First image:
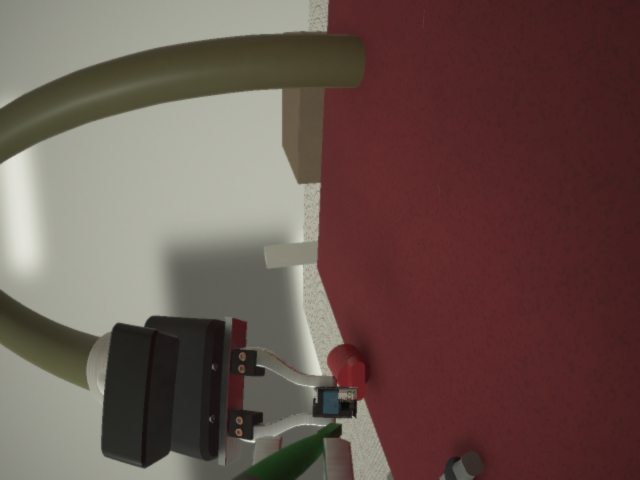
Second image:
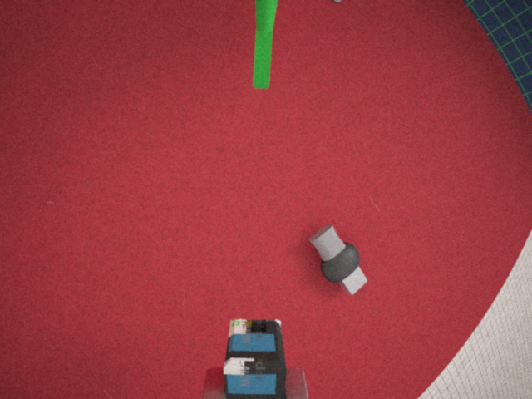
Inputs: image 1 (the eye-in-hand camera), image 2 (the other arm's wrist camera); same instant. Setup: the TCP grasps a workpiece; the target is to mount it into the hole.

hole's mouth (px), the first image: (345, 406)
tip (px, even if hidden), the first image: (336, 428)
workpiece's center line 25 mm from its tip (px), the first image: (314, 445)
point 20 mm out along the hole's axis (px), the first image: (343, 410)
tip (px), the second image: (260, 88)
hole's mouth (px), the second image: (258, 327)
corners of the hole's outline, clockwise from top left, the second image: (251, 322), (266, 323), (266, 331), (251, 331)
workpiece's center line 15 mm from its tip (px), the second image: (263, 36)
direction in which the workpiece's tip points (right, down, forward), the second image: [-0.06, 0.93, 0.35]
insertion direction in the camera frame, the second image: [-0.02, 0.98, 0.17]
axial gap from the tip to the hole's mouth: 72.8 mm
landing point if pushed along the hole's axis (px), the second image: (256, 326)
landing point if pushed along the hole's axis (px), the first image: (345, 405)

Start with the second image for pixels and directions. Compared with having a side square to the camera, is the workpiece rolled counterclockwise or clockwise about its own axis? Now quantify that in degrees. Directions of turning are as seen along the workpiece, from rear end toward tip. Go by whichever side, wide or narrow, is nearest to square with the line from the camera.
Unclear from this view: somewhere between 22° clockwise and 8° counterclockwise. I'd look again from closer, or from another side.

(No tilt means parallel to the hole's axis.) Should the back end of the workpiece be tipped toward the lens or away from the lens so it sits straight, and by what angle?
Away from the lens, 11°

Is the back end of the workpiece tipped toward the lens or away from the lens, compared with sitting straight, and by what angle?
Toward the lens, 11°

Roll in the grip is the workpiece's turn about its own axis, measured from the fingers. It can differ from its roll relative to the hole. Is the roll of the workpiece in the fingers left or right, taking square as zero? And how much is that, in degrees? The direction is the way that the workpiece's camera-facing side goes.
Hard to tell from this view: somewhere between 12° left and 18° right. A closer look or another angle would help.

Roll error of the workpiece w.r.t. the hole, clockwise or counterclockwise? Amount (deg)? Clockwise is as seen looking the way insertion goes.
Can't tell exactly from this view: somewhere between 22° clockwise and 8° counterclockwise. I'd look again from closer, or from another side.

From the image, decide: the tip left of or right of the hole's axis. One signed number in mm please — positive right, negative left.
-0.7

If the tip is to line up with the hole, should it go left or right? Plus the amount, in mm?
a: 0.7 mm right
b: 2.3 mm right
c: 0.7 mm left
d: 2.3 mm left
a
